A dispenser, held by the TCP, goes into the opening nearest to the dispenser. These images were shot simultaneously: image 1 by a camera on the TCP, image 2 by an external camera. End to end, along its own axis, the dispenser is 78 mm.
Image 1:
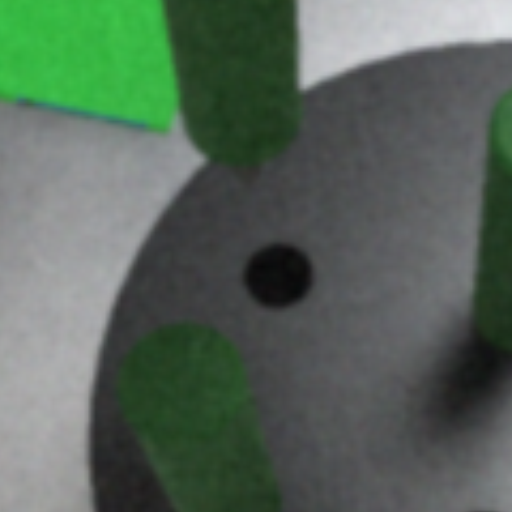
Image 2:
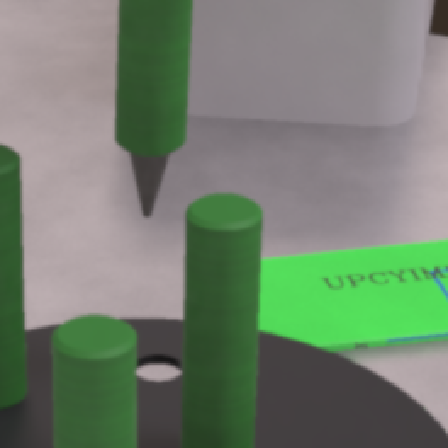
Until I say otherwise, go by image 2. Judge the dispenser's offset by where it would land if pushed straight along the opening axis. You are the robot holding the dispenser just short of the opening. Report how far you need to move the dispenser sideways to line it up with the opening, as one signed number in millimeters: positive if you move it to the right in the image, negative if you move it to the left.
+3 mm
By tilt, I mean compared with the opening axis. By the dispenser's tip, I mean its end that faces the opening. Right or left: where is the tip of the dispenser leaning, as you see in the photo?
left
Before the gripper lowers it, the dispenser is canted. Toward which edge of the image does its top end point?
Right
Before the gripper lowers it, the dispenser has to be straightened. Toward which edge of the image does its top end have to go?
Left
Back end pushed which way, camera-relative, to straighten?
Away from the camera.
